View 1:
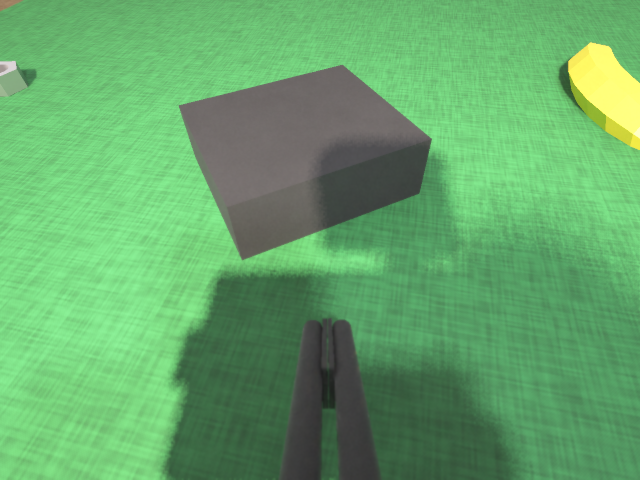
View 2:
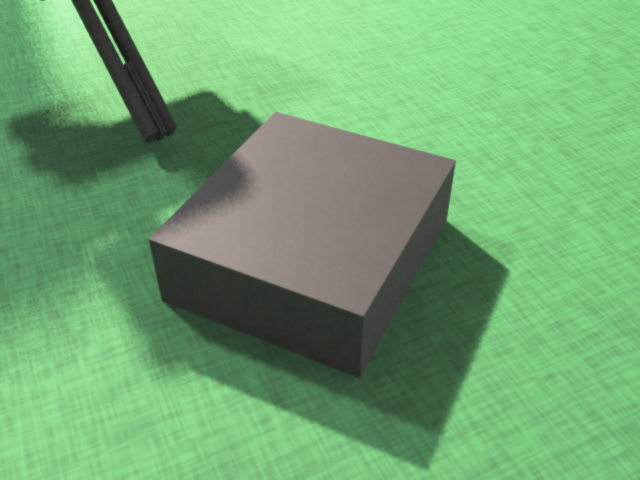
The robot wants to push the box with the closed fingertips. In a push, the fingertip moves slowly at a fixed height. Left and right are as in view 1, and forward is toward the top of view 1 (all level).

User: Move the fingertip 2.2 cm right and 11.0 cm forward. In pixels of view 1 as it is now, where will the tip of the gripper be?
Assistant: (366, 143)

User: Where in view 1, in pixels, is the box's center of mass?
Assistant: (298, 149)

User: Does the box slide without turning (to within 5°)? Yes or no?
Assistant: No

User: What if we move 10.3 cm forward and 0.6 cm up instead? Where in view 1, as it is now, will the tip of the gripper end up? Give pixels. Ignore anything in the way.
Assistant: (324, 142)
